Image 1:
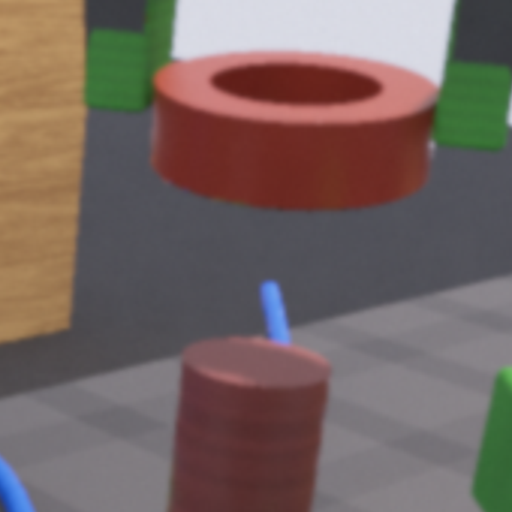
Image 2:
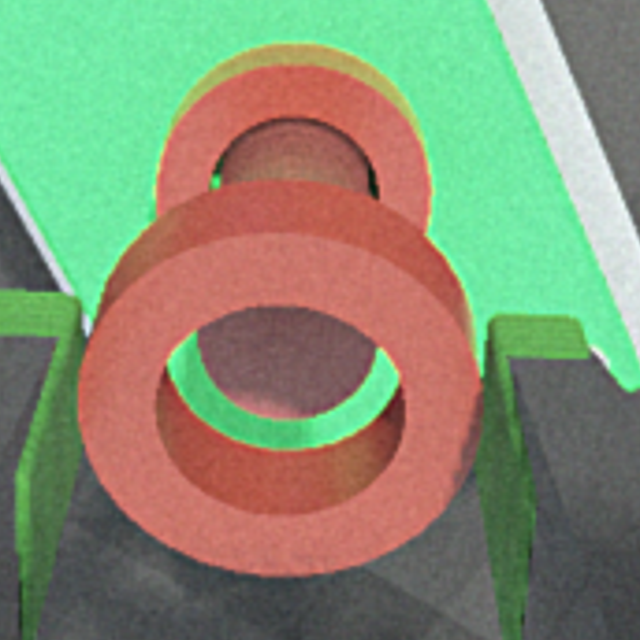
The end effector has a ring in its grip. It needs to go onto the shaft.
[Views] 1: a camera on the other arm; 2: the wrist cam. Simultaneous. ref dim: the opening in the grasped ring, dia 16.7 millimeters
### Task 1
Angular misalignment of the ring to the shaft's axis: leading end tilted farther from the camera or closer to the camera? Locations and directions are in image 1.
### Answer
Farther
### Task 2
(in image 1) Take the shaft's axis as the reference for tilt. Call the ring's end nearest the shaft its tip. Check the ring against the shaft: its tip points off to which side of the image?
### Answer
Right
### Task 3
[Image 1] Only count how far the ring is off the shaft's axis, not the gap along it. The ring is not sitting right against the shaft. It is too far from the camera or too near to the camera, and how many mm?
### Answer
Too far from the camera, by 7.0 mm.
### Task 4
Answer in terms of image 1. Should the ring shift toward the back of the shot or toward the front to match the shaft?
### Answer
Toward the front
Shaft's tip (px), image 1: (256, 361)
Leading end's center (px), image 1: (287, 167)
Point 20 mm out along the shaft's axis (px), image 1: (281, 162)
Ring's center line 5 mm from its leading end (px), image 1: (292, 118)
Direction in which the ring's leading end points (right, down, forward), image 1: [0.01, 0.89, 0.45]
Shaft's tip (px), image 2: (288, 339)
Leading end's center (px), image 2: (284, 350)
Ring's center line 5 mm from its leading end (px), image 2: (282, 387)
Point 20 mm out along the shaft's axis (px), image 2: (284, 451)
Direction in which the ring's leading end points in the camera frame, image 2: [0.02, -0.52, 0.85]
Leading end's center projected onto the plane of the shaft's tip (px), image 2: (288, 258)
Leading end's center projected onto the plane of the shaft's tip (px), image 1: (265, 340)
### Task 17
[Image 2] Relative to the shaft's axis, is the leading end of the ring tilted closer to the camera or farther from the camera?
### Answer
Closer
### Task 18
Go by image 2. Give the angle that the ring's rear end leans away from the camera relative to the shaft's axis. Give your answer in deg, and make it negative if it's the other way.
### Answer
+6.2
